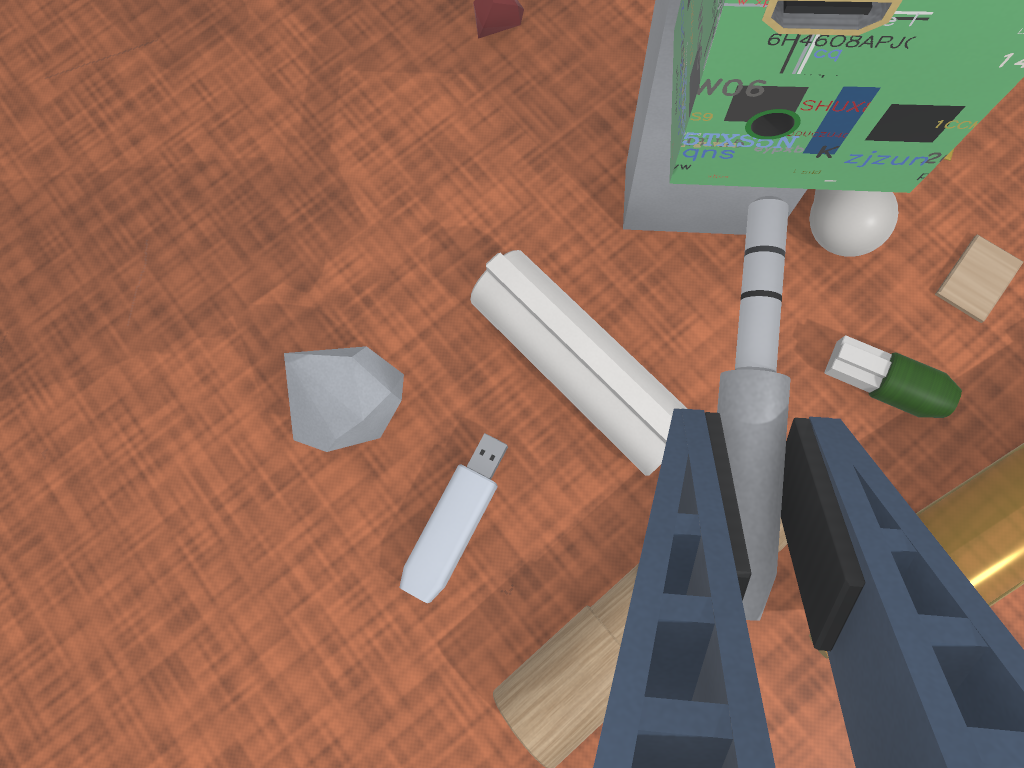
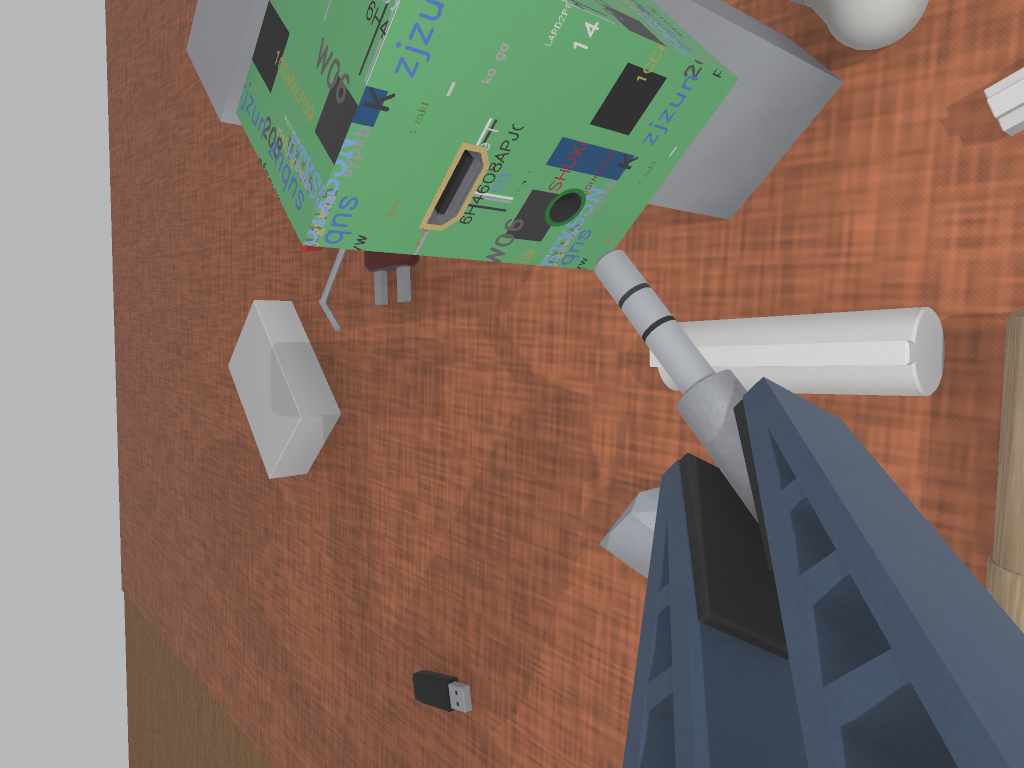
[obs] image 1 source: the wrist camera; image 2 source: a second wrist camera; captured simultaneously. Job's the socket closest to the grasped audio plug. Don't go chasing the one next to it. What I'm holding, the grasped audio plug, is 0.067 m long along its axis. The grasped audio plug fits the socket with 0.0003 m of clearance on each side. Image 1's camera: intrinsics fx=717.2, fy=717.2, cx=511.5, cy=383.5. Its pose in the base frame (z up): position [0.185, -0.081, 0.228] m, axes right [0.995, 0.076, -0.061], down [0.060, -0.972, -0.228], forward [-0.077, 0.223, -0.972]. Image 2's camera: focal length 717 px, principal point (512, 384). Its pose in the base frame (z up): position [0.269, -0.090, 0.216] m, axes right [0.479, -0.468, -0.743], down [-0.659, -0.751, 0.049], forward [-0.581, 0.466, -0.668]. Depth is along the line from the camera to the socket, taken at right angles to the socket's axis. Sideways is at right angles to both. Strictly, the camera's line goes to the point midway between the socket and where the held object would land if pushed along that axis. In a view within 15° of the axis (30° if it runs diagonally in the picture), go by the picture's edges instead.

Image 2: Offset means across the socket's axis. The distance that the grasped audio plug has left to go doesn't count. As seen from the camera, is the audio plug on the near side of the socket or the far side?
far
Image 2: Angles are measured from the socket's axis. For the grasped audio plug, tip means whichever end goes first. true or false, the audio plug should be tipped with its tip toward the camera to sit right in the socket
false
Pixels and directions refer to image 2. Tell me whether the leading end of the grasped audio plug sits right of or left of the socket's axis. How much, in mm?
Right, 0.1 mm
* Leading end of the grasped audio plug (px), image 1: (768, 201)
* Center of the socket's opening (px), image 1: (772, 124)
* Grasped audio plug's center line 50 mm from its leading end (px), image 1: (745, 502)
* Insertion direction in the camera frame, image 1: [0.08, -0.97, 0.22]
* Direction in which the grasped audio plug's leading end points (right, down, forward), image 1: [0.13, -0.98, 0.16]
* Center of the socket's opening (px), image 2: (565, 207)
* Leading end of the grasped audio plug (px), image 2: (606, 258)
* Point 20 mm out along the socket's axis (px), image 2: (622, 280)
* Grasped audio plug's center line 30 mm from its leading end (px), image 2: (703, 390)
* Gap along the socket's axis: 13.8 mm
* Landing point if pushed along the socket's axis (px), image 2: (568, 210)
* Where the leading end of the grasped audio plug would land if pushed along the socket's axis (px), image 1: (768, 128)
